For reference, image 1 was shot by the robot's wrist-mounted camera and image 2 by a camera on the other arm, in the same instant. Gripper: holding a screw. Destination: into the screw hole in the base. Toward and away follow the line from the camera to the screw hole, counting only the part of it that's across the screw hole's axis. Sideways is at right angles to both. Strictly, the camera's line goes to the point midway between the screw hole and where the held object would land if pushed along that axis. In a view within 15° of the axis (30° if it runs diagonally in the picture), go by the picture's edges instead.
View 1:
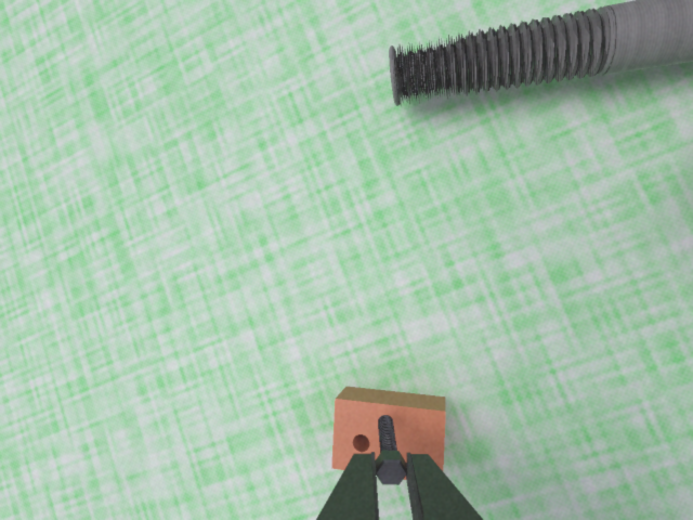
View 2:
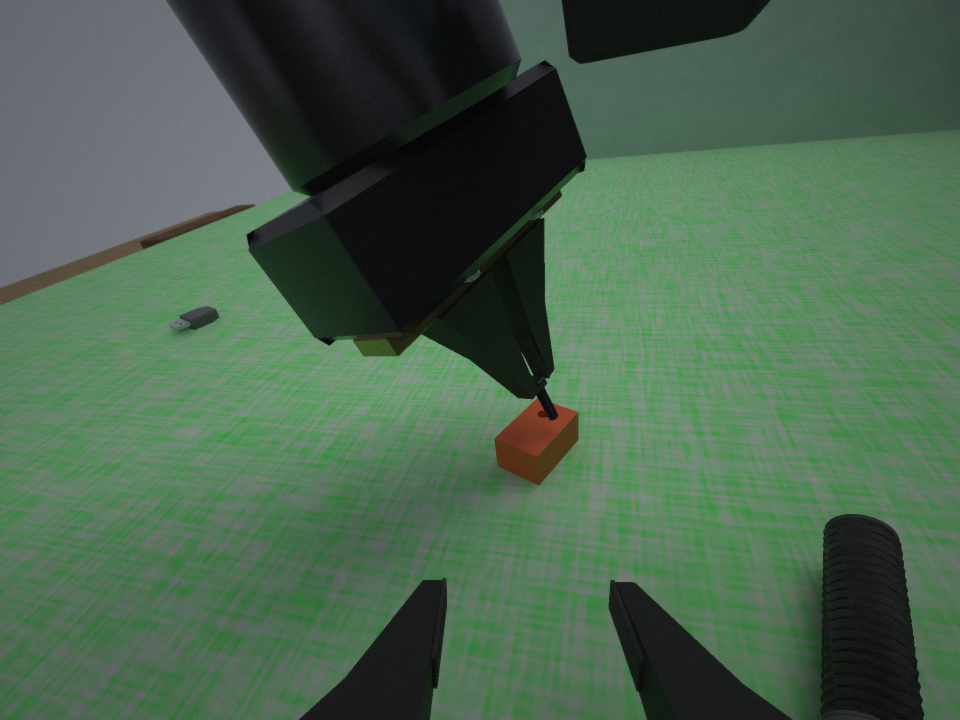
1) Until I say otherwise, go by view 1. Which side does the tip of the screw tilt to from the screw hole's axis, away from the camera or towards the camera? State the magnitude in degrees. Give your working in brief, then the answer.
Tip at (385,421)
10 mm back along its center line: (388,447)
If it were straight, that would be at (379,435)
The difference has a component of 7.7 px away from the camera
At about 4.28 px/mm, that's 7.7 / 4.28 = 1.8 mm
Its back end leans asin(1.8 / 10) = 10° that way, so its tip points towards the camera
Answer: Towards, 10°

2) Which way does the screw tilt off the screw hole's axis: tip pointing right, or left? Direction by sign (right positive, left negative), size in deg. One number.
-17

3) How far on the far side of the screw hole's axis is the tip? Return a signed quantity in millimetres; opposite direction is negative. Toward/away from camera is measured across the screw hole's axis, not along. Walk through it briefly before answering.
View 1: tip at (385,421), screw hole at (361,443)
View 2: tip at (553,416), screw hole at (543,413)
Let g be the gap along the axis, d the offset away from view 1's camera, and s the offset to the right in view 1
s ≈ 3.3 mm
In view 1 it looks -7.5 mm out along the axis: 0.4 g + 0.92 d - 0.03 s = -7.5
In view 2 it looks -1.2 mm out along the axis: 0.79 g + 0.5 d - 0.35 s = -1.2
Solving: g = 6.9 mm, d = -11.1 mm
Answer: -11.1
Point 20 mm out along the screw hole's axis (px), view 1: (344,476)
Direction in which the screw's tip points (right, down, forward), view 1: [0.02, -0.24, 0.97]
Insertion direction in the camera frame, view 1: [0.22, 0.04, 0.97]
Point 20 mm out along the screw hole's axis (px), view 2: (541,371)
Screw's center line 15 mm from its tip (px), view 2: (537,386)
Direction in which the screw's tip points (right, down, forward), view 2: [0.44, 0.77, 0.46]
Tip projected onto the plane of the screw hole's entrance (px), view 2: (554,431)
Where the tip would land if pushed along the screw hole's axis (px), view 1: (388,412)
